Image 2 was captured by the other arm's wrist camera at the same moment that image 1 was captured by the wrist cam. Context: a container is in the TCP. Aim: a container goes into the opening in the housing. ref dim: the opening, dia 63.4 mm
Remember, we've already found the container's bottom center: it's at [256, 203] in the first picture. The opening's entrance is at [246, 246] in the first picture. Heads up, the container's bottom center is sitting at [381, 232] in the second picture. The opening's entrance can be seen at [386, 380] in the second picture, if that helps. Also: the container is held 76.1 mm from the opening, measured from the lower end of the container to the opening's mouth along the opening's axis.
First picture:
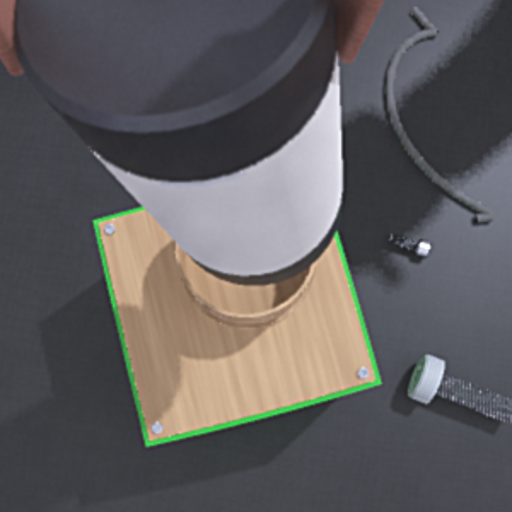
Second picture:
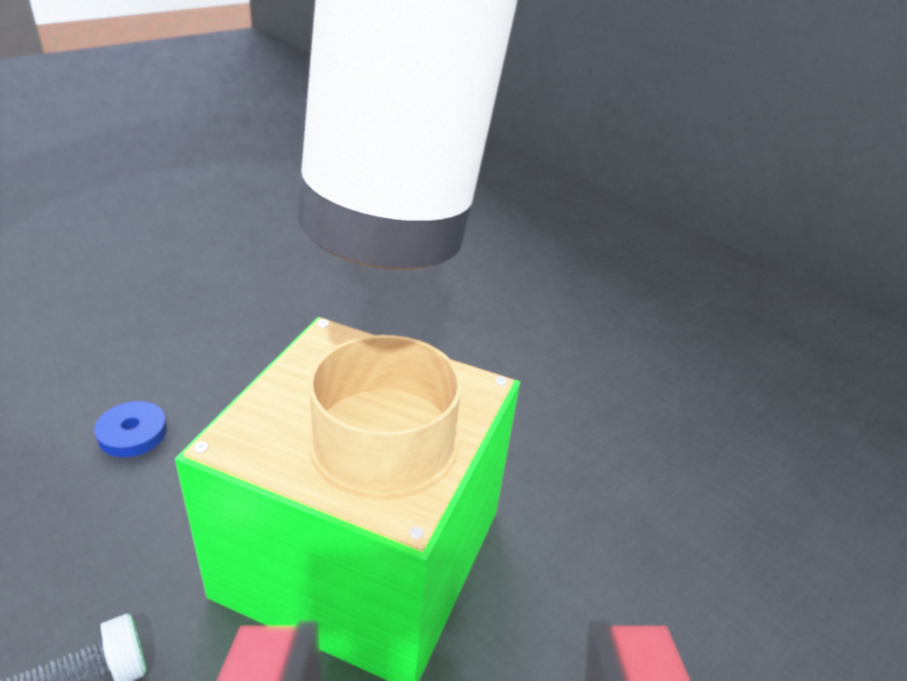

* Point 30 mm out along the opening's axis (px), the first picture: [245, 231]
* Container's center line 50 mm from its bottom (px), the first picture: [234, 148]
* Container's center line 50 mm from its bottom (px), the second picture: [402, 96]
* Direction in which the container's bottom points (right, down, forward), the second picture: [-0.19, 0.82, 0.54]
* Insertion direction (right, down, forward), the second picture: [-0.08, 0.79, 0.61]
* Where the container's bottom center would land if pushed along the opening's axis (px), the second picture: [378, 386]
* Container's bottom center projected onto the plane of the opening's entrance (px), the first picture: [257, 246]
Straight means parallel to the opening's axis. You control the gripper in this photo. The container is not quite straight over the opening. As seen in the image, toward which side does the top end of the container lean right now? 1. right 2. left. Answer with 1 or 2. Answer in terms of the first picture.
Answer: 2
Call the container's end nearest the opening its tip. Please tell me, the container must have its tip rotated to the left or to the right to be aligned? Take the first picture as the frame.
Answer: To the left.
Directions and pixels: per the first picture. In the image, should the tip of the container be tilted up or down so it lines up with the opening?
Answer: up
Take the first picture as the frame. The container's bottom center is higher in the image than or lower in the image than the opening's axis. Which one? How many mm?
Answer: Lower, 0.3 mm
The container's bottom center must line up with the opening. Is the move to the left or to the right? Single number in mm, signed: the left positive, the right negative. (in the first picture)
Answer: 4.9
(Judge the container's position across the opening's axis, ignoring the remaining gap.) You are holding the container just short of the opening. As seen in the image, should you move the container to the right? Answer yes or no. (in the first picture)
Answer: No
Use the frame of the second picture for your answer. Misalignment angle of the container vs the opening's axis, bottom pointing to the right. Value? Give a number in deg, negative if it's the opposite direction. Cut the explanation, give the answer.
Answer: -7
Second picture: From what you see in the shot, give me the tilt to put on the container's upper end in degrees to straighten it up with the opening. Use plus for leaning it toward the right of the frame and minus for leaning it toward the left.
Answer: -7°
